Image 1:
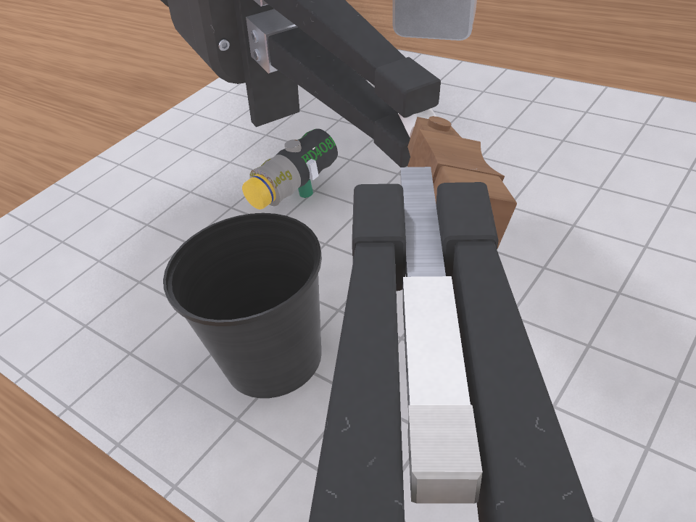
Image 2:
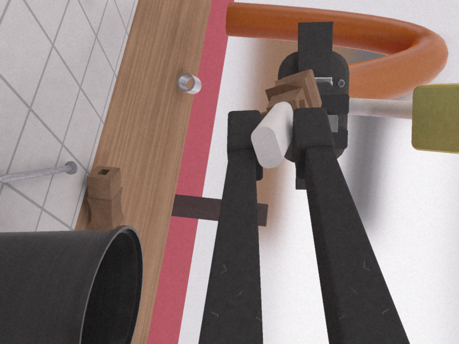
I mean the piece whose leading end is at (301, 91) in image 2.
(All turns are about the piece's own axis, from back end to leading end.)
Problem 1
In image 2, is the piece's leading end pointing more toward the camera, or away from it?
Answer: Away

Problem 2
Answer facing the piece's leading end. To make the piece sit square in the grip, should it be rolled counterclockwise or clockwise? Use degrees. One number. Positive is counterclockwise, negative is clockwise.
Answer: +17
